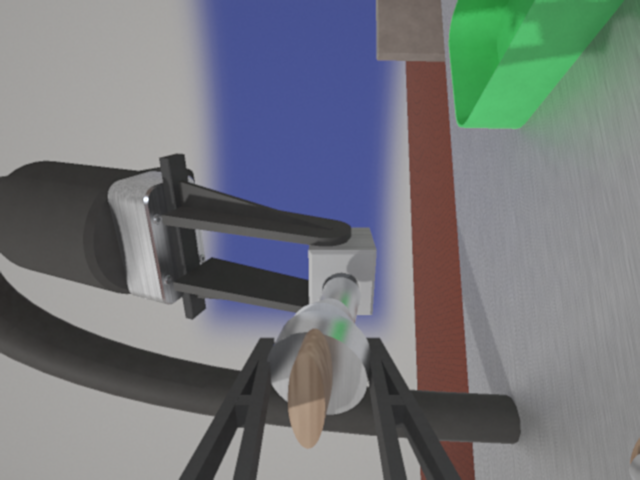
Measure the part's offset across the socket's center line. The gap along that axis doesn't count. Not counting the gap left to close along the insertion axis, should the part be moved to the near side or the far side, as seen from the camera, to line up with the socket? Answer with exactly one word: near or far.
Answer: far
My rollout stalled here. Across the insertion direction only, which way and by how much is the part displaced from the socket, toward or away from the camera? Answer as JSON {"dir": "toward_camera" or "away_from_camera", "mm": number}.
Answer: {"dir": "toward_camera", "mm": 4.3}
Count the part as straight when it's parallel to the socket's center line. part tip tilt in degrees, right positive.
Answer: 12
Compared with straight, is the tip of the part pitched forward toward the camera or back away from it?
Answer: The tip is pitched back away from the camera.
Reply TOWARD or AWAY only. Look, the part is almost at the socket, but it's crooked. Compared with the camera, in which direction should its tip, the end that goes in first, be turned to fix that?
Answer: TOWARD
